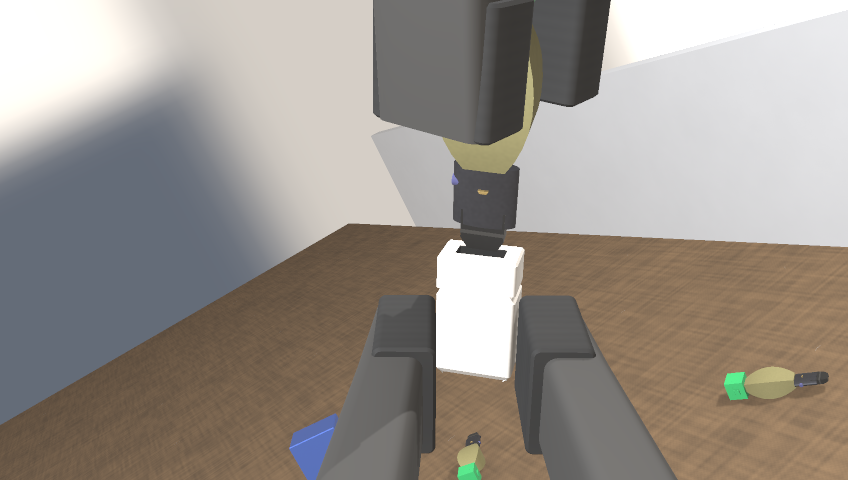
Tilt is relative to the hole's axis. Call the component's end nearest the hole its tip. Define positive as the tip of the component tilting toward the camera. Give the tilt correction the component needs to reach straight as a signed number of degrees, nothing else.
12.3
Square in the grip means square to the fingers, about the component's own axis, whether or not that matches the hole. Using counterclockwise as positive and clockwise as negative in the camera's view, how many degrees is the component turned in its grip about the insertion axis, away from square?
+22.3°
